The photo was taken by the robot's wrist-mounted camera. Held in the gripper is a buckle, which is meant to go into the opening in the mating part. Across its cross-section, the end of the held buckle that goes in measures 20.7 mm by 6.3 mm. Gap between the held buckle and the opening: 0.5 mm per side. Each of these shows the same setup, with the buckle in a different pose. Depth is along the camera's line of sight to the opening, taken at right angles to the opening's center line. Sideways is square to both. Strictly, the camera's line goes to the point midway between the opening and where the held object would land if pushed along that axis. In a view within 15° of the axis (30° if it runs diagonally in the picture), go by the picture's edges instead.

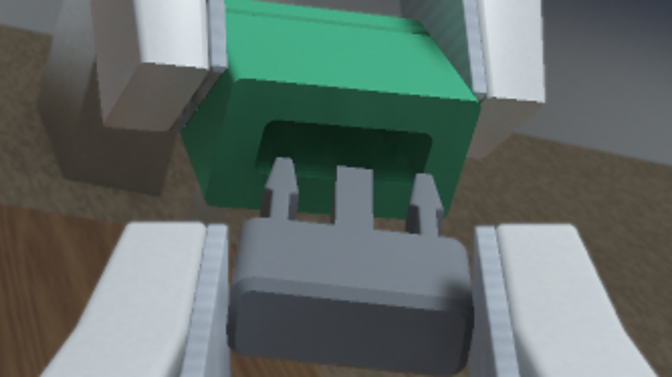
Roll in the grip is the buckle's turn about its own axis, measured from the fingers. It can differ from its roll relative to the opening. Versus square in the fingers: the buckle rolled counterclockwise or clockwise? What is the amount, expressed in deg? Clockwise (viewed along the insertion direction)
Clockwise, 6.8 degrees
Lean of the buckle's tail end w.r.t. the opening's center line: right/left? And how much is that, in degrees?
Left, 12.4 degrees
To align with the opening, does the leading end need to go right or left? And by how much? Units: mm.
Right, 1.4 mm
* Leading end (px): (351, 189)

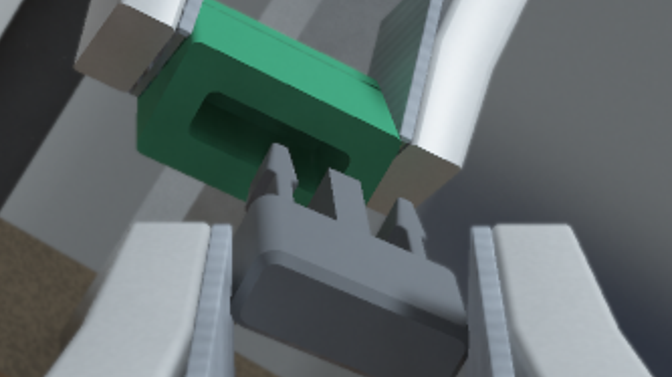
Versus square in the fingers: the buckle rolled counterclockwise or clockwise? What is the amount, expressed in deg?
Clockwise, 27.1 degrees
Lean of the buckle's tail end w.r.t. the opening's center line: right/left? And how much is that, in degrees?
Left, 2.3 degrees
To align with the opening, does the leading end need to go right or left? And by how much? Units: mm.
Left, 6.2 mm
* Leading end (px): (331, 194)

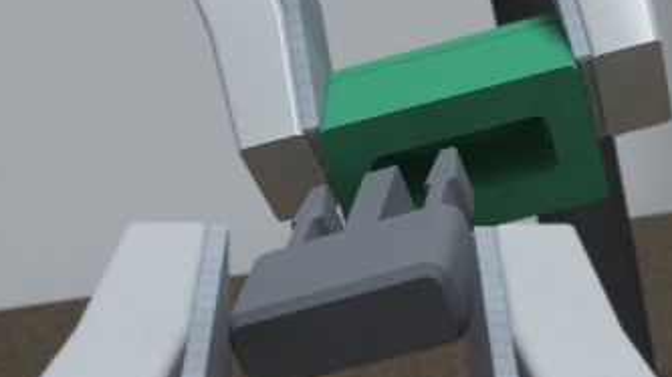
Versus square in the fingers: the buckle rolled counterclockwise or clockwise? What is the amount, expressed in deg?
Counterclockwise, 22.6 degrees
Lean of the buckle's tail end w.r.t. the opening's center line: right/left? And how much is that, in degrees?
Left, 8.8 degrees
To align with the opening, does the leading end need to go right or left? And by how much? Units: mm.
Right, 8.8 mm
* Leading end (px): (391, 190)

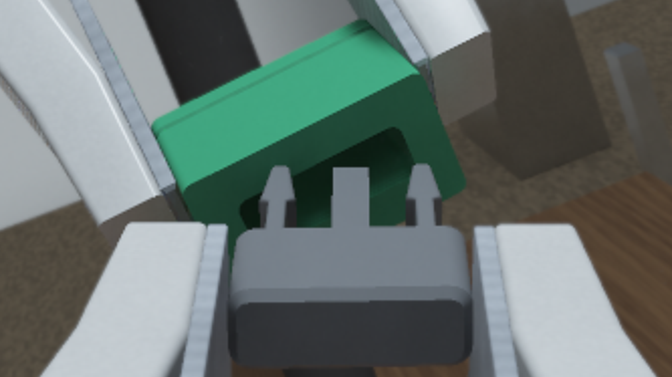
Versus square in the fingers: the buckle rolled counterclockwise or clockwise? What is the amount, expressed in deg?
Counterclockwise, 1.3 degrees
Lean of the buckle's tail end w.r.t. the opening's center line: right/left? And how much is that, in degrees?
Left, 16.3 degrees
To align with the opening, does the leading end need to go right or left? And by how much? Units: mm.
Left, 1.9 mm
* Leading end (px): (351, 189)

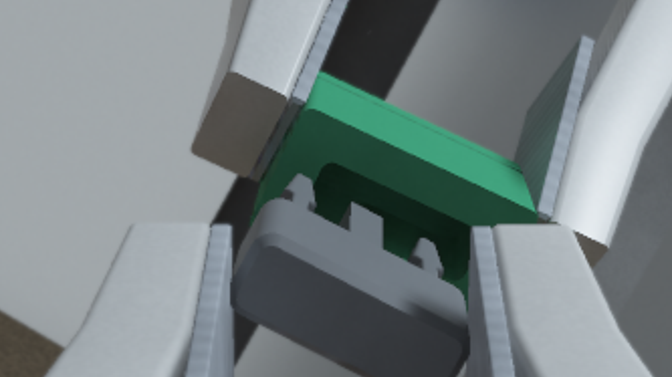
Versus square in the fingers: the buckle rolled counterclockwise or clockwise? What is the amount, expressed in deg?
Clockwise, 27.7 degrees
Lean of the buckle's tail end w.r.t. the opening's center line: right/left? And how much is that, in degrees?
0.0 degrees
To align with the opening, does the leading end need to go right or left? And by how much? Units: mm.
Right, 4.7 mm
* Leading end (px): (354, 231)

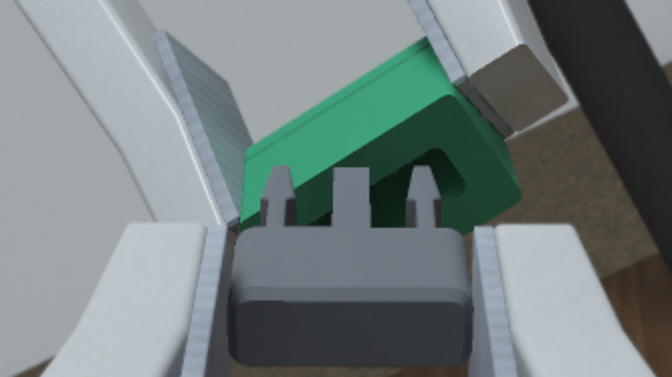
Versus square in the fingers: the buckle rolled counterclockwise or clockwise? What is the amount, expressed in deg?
0.0 degrees
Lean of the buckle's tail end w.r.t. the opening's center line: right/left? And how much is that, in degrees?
Left, 2.3 degrees
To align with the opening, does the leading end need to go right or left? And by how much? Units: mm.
Right, 3.3 mm
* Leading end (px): (351, 189)

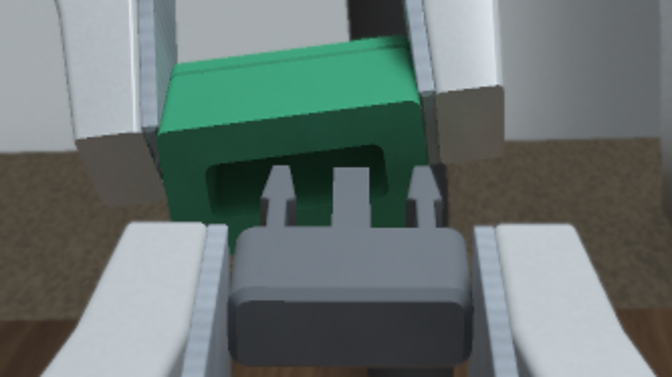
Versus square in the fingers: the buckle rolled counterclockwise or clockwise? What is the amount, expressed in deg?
0.0 degrees
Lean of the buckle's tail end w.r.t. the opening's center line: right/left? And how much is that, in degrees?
Left, 1.7 degrees
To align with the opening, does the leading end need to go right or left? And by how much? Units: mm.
Left, 6.5 mm
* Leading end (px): (351, 189)

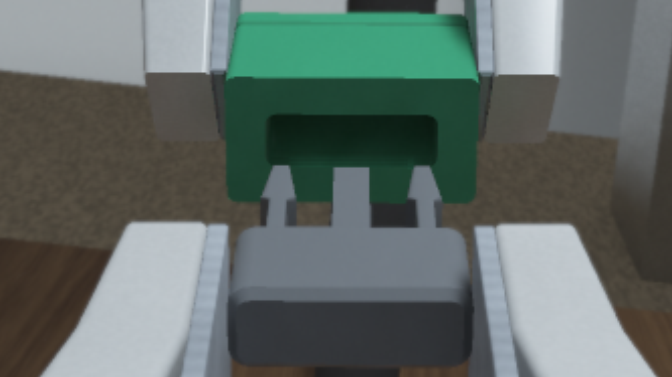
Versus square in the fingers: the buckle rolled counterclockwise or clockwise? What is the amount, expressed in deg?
0.0 degrees
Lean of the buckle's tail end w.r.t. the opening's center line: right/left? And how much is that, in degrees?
0.0 degrees
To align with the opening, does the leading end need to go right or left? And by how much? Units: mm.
0.0 mm
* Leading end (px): (351, 189)
